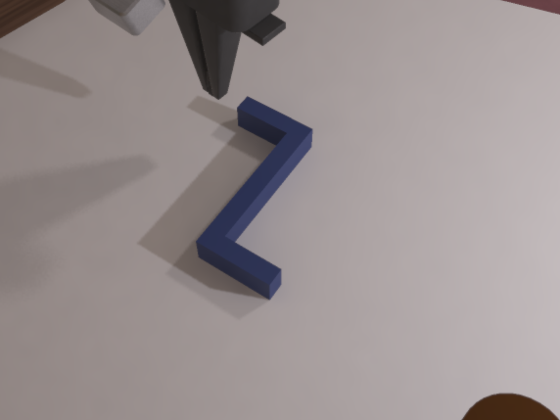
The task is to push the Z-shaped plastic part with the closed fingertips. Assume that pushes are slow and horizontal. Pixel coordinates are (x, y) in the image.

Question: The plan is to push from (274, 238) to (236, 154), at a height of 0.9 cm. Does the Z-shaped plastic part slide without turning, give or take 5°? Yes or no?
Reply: No
